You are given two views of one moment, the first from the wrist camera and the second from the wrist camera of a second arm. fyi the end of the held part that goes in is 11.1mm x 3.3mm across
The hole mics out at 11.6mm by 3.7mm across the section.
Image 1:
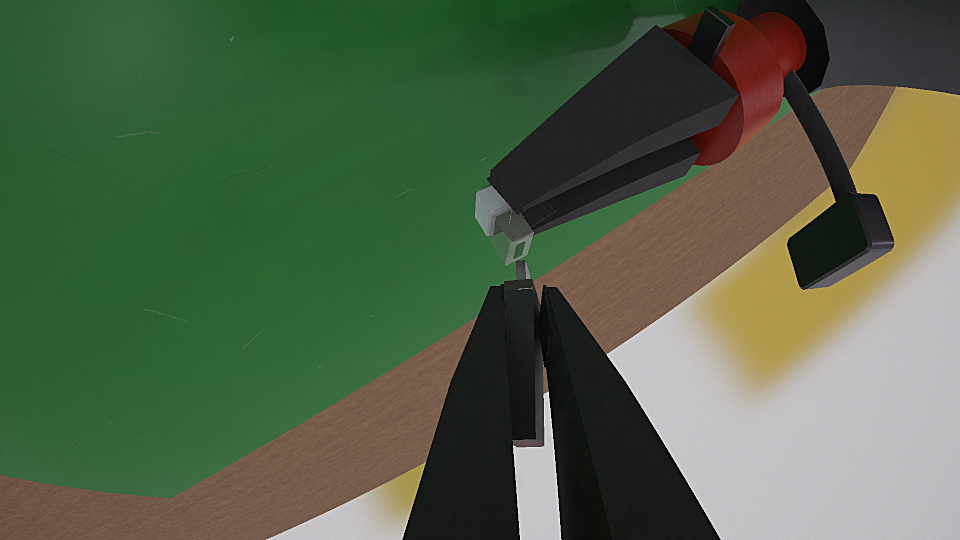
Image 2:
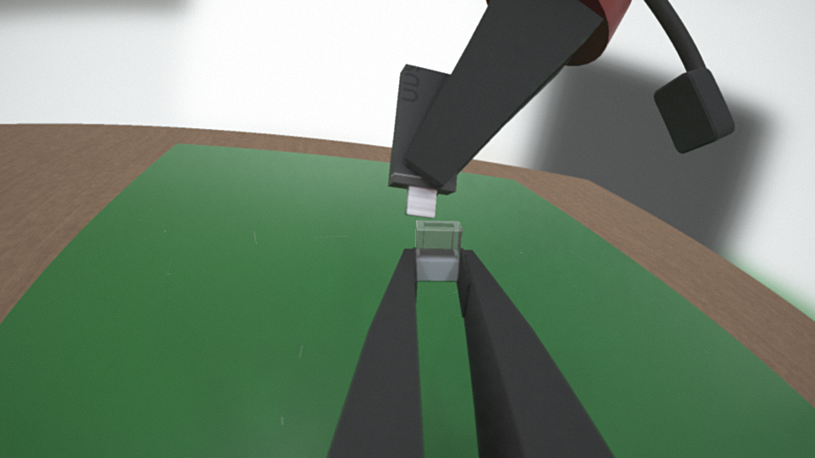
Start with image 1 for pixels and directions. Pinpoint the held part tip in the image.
[523, 267]
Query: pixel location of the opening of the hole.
[519, 250]
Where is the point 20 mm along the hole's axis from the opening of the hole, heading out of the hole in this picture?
[550, 299]
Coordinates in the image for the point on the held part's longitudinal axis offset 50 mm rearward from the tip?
[525, 410]
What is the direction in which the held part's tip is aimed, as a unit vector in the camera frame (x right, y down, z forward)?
[0.02, -0.89, 0.45]
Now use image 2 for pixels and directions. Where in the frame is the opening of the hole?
[438, 225]
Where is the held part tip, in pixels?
[419, 216]
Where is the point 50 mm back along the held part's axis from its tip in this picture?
[429, 96]
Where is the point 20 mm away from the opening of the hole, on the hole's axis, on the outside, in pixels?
[442, 175]
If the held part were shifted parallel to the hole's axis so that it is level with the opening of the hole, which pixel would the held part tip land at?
[419, 224]
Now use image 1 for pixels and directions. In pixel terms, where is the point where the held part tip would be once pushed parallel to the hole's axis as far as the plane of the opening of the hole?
[517, 259]
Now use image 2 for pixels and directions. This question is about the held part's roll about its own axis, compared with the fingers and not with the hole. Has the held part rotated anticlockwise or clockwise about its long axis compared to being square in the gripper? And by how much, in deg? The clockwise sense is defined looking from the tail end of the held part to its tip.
anticlockwise, 14°
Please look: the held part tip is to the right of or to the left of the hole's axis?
left
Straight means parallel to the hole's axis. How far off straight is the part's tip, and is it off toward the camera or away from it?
30°, toward the camera
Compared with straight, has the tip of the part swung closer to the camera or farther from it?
closer
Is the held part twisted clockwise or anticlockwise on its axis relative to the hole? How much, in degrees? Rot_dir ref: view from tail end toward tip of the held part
anticlockwise, 14°
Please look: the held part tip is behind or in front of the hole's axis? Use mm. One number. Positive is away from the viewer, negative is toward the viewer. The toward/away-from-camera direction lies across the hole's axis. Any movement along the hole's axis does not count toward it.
-1.1
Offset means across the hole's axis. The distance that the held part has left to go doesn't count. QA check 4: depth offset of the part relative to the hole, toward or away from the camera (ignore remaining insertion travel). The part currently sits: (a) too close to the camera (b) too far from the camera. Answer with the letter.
a
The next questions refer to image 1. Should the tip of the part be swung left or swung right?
It should be swung left.
